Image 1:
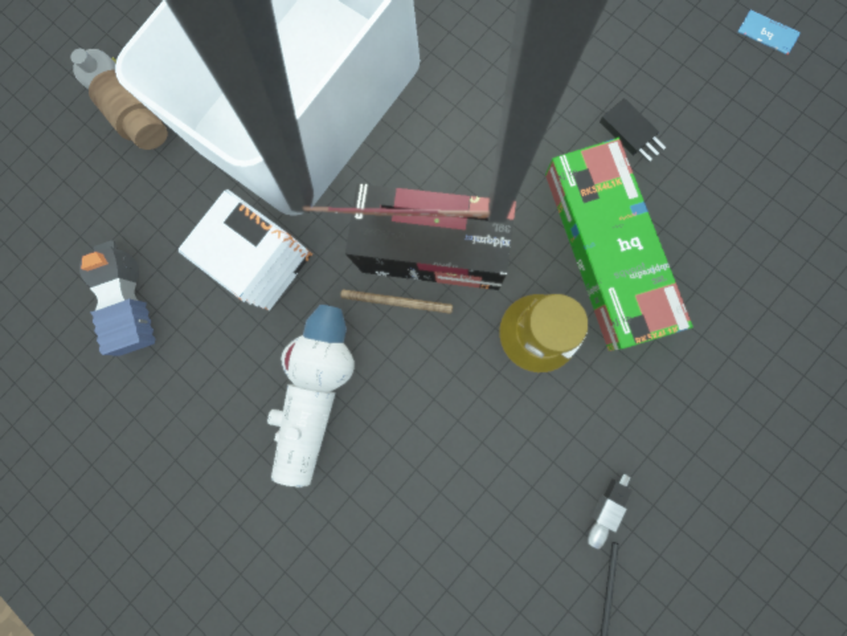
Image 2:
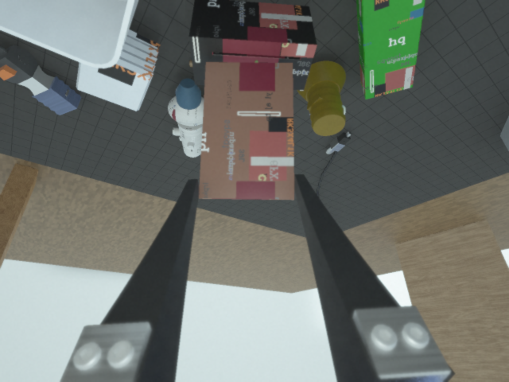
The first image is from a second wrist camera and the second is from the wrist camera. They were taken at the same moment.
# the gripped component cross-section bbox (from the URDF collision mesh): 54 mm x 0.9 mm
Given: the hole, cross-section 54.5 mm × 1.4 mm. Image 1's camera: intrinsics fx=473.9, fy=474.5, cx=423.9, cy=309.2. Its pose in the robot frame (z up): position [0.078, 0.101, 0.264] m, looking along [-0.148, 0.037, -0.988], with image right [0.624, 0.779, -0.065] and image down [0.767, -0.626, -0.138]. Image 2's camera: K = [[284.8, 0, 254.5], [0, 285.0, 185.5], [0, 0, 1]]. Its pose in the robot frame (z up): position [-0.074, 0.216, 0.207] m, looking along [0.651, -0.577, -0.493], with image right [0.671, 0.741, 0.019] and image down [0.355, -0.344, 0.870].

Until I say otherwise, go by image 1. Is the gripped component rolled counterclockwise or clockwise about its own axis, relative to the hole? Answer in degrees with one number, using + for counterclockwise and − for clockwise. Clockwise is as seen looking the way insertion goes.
+5
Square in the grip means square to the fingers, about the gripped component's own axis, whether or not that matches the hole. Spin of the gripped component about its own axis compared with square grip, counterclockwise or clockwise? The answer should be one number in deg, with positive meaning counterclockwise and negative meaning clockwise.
+1
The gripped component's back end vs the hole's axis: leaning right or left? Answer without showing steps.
Left
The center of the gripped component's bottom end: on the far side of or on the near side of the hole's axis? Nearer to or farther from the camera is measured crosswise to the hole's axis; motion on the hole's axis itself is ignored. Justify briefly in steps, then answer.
Image 1: tip at (426,215), hole at (437,213)
Image 2: tip at (249,62), hole at (257,56)
Let g be the gap along the axis, d the offset away from image 1's camera, and s the offset to the right in image 1
s ≈ -5.3 mm
In image 1 it looks -0.4 mm out along the axis: 0.33 g + 0.94 d + 0.03 s = -0.4
In image 2 it looks 3.5 mm out along the axis: 0.59 g - 0.8 d - 0.13 s = 3.5
Solving: g = 3.0 mm, d = -1.3 mm
=> Near side
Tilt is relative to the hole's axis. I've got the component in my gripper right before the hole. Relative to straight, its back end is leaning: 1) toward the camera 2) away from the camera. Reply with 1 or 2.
1
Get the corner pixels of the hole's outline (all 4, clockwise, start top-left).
(383,205), (493,218), (493,221), (382,208)
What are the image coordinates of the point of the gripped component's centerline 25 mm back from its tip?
(420,214)
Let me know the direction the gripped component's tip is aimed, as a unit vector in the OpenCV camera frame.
[0.11, -0.18, 0.98]
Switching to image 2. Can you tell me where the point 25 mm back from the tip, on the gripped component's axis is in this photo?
(248,99)
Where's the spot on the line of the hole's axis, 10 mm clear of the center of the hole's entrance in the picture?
(257,66)
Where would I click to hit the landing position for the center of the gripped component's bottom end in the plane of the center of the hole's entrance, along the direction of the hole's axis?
(249,59)
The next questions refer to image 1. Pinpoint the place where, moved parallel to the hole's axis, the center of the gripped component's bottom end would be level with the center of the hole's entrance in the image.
(427,217)
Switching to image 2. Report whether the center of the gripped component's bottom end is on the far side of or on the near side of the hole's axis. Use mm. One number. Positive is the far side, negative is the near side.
+2.2
